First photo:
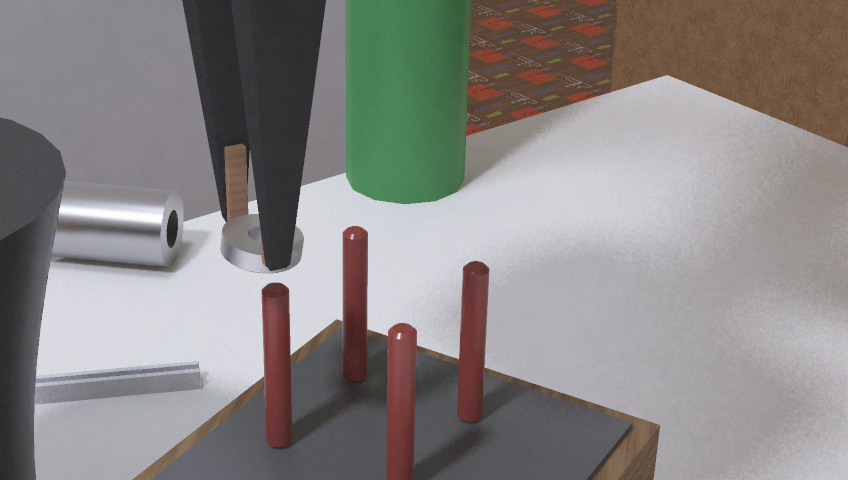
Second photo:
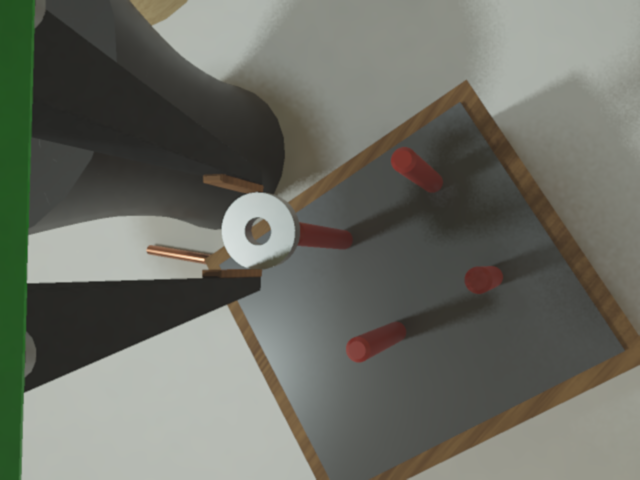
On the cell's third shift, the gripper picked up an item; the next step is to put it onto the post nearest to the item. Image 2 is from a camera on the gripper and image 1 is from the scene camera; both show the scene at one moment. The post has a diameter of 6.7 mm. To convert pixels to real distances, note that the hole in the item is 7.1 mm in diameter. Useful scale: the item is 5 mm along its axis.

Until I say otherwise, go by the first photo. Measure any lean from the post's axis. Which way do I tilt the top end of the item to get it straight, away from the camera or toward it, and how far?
Away from the camera, 3 degrees
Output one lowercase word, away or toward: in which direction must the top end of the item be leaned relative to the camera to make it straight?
away
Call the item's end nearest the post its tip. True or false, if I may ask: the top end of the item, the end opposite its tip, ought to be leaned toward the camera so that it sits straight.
False
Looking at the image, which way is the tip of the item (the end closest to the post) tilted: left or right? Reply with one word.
left
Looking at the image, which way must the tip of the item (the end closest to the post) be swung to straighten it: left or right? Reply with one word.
right
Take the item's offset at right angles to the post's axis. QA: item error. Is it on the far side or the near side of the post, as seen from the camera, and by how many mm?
Near side, 1 mm
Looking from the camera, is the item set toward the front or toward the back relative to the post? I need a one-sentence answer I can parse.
It is set toward the front.
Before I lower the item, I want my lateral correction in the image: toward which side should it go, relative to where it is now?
The right.
